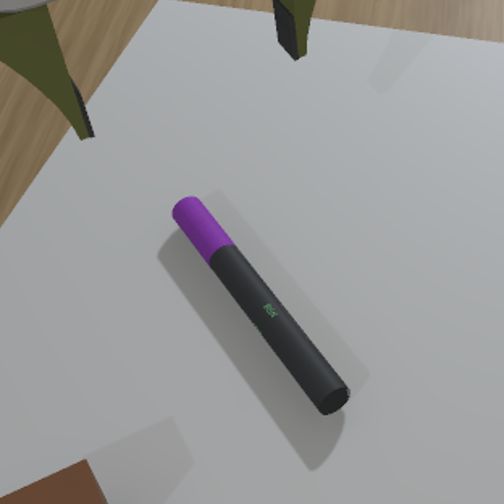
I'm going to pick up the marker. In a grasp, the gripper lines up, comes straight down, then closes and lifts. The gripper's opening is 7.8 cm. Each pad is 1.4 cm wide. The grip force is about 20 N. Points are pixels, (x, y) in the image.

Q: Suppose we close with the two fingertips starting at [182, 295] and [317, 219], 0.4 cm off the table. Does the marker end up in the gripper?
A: Yes
